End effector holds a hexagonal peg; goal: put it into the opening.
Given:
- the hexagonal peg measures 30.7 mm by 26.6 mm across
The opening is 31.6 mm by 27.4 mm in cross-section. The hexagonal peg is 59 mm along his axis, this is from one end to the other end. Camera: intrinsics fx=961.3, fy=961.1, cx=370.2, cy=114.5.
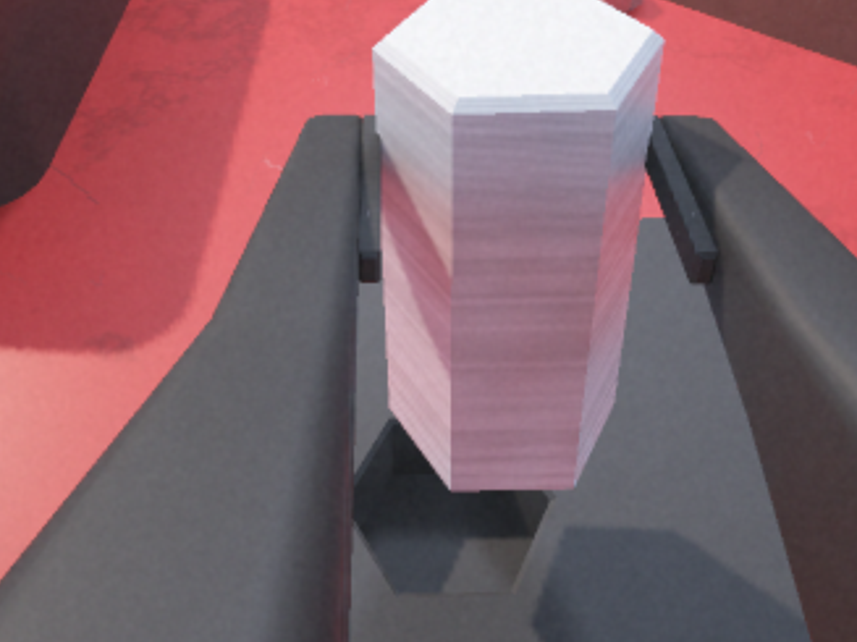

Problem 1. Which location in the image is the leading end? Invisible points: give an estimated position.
(501,411)

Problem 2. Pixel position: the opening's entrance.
(447,499)

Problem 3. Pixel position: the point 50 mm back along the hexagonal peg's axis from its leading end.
(514,105)

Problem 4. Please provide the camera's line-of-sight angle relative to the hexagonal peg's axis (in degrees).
40°

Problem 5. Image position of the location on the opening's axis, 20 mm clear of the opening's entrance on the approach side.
(454,423)

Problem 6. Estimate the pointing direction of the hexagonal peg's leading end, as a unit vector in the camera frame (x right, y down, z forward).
[0.04, 0.84, 0.54]

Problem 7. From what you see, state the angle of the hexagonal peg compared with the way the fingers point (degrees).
90°

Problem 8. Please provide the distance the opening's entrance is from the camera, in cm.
15.9 cm

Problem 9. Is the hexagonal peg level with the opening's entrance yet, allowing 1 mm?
No

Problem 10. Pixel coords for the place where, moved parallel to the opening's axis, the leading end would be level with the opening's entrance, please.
(488,499)

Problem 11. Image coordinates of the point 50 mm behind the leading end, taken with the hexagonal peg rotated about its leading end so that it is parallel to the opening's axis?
(540,133)

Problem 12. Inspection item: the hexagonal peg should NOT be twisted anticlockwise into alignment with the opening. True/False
False

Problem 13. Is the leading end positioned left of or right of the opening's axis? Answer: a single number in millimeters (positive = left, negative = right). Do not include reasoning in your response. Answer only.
-6.1

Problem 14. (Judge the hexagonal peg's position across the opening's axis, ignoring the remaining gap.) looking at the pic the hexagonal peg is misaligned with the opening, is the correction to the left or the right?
to the left

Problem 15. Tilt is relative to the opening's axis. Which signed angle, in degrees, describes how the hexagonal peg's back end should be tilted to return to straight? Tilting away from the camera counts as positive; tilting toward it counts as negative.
-5°

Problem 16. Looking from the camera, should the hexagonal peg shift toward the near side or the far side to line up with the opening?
Near side

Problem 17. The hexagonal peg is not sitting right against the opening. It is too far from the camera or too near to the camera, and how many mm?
Too far from the camera, by 1.2 mm.

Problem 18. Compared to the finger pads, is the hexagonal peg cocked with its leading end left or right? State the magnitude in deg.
Right, 2°

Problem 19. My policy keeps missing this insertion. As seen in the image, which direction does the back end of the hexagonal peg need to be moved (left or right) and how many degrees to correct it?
Right, 3 degrees

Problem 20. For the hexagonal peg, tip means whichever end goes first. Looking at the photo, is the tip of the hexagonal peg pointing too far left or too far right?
It's pointing too far right.
